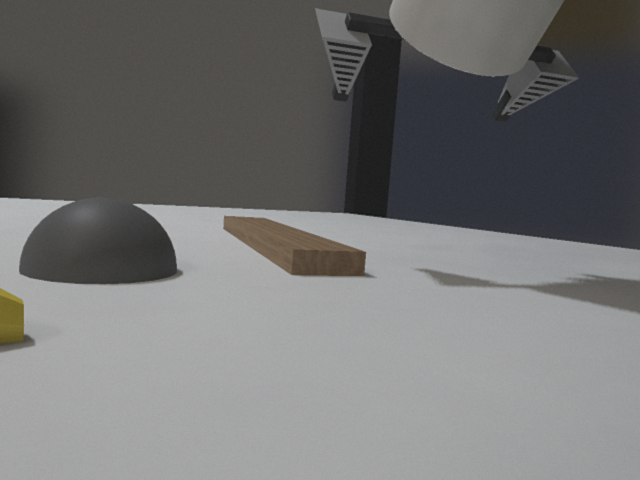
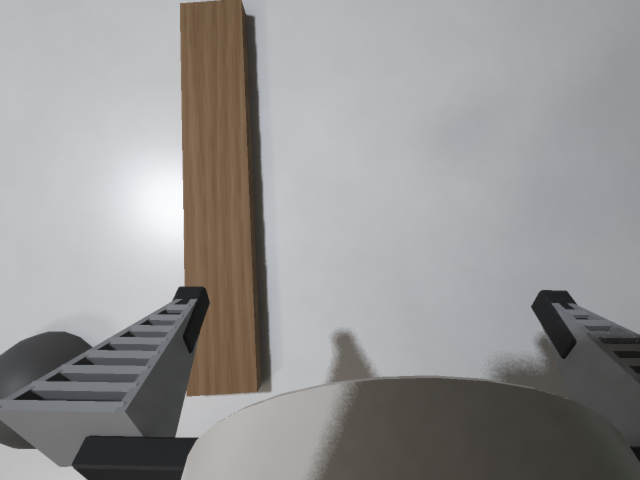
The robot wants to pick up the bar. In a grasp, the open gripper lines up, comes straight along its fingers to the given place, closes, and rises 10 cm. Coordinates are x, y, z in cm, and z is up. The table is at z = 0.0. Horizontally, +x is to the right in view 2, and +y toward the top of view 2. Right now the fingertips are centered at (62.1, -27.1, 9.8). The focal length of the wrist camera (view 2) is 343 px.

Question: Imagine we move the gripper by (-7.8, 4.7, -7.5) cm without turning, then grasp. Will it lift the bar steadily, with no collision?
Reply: No

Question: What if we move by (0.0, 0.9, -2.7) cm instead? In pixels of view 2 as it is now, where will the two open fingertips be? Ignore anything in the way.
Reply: (233, 268) and (490, 270)

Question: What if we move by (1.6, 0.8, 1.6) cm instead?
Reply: (247, 268) and (627, 272)

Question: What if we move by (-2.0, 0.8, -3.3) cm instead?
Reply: (188, 270) and (434, 273)

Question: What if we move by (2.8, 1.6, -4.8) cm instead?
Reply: (307, 254) and (531, 256)

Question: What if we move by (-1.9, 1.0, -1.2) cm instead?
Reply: (165, 265) and (454, 268)
